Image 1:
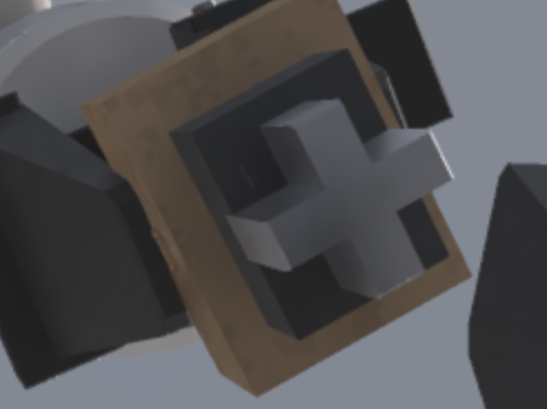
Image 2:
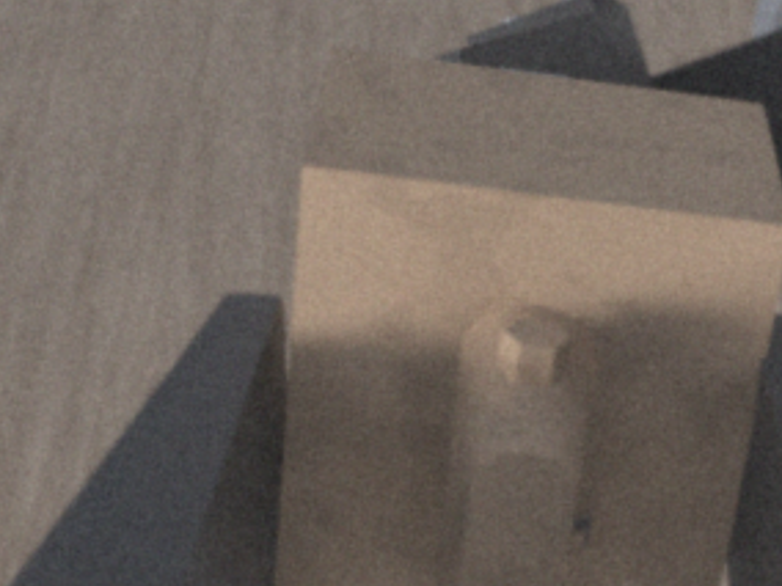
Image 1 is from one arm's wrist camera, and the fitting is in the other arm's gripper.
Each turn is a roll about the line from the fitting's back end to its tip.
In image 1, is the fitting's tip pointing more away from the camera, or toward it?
Toward
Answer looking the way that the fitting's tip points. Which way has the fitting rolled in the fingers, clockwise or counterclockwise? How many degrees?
Clockwise, 5°
